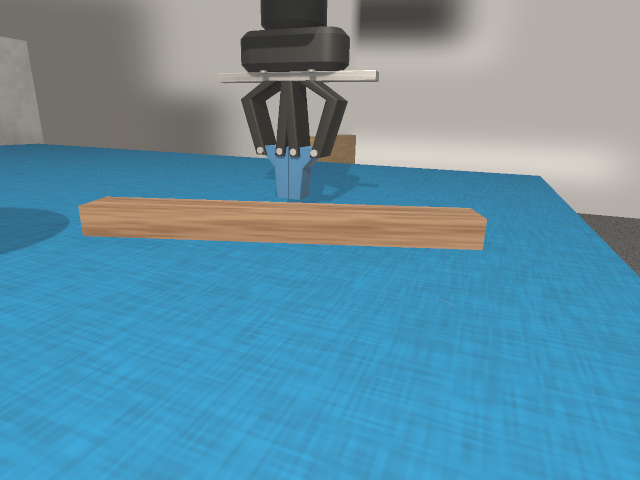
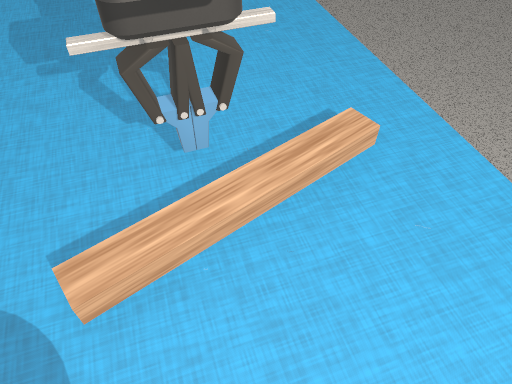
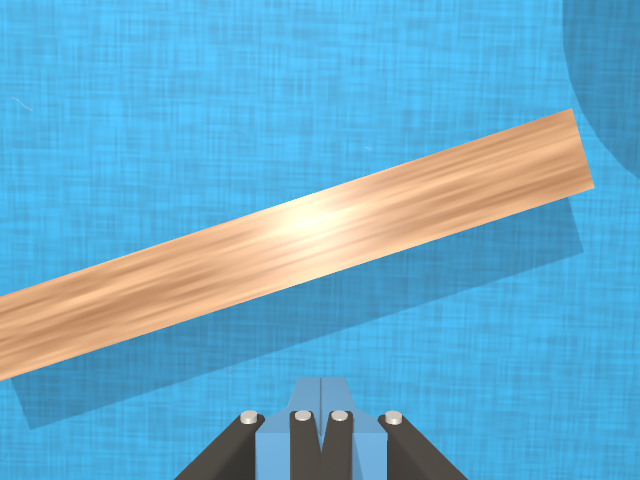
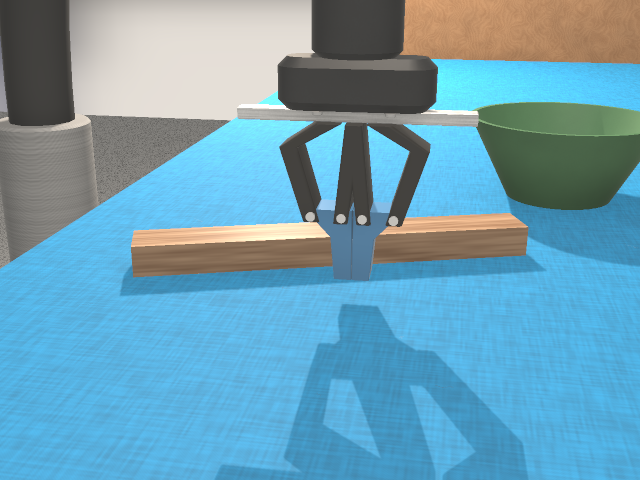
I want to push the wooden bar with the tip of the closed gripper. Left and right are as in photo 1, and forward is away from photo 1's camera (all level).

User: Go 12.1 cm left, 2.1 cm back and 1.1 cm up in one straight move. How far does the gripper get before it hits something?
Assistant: All the way
